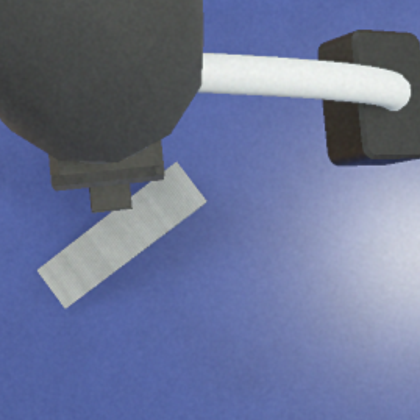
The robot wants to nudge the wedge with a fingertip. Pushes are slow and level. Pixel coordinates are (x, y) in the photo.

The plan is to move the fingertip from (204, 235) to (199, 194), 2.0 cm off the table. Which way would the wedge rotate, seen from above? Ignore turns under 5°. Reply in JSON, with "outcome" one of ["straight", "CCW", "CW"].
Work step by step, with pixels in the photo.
In the photo, it goes mostly up.
The center of mass is at (139, 222).
The push's line passes right of the center of mass.
Pushing up, right of the center of mass, turns it counterclockwise.
Answer: {"outcome": "CCW"}
